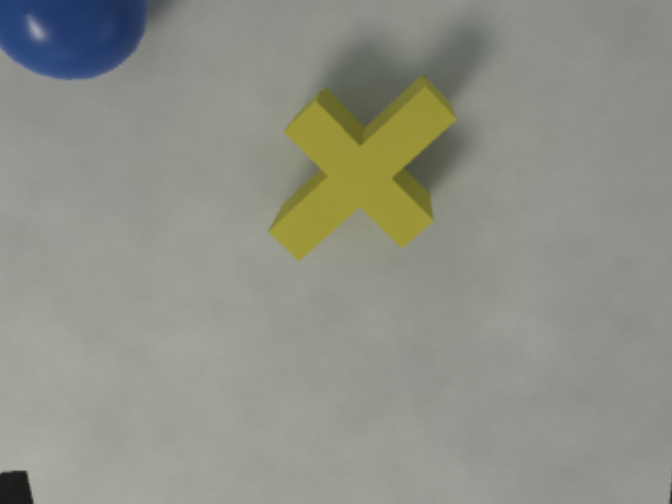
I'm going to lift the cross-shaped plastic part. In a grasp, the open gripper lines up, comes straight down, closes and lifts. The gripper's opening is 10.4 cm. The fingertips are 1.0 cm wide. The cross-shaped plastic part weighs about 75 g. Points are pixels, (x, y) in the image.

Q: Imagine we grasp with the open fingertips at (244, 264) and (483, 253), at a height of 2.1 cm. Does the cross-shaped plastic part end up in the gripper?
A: No.
